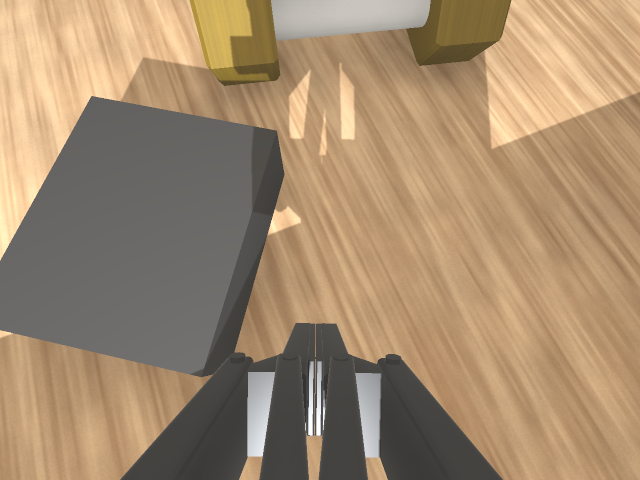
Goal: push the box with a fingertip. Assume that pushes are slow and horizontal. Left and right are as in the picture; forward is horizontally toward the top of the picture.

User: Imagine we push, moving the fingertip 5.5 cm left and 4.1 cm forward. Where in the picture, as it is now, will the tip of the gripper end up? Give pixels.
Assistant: (198, 257)

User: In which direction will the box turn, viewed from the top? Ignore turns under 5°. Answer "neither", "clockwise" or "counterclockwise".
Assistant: neither

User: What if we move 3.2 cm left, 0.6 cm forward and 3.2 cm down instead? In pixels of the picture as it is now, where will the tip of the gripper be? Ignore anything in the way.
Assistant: (255, 338)

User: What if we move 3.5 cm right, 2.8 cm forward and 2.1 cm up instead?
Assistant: (405, 277)

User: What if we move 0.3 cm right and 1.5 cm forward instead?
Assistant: (322, 314)

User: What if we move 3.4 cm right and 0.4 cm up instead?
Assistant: (397, 350)

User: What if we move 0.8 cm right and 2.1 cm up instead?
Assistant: (337, 350)

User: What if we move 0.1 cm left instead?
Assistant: (312, 350)
